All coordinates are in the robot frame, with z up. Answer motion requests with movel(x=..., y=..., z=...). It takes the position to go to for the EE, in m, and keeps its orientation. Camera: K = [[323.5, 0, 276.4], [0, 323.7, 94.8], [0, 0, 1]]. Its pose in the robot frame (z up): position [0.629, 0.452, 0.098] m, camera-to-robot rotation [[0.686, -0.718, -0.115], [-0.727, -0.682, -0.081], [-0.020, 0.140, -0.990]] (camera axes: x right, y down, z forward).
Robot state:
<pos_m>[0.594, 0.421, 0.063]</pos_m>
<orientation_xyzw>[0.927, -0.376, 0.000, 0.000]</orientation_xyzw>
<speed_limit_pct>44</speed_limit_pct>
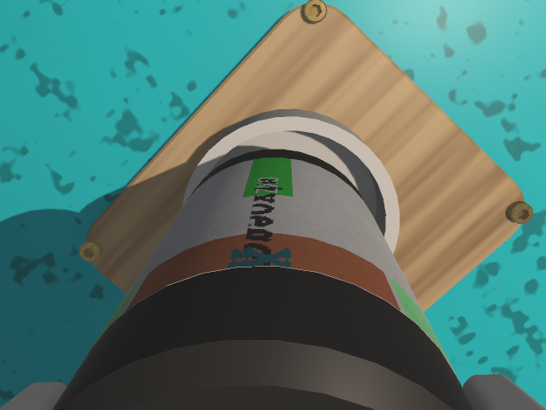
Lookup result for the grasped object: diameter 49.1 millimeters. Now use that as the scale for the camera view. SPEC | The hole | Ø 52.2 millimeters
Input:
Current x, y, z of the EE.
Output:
[0.594, 0.421, 0.063]

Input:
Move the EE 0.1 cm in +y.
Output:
movel(x=0.594, y=0.422, z=0.063)

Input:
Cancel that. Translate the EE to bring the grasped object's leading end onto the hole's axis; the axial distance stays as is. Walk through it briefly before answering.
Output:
Now at [0.594, 0.421, 0.063]
Move by [0.003, -0.002, 0.000]
x: 0.594 + 0.003 = 0.597
y: 0.421 - 0.002 = 0.419
z: 0.063 + 0.000 = 0.063
Answer: movel(x=0.597, y=0.419, z=0.063)

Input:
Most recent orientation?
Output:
[0.927, -0.376, 0.000, 0.000]
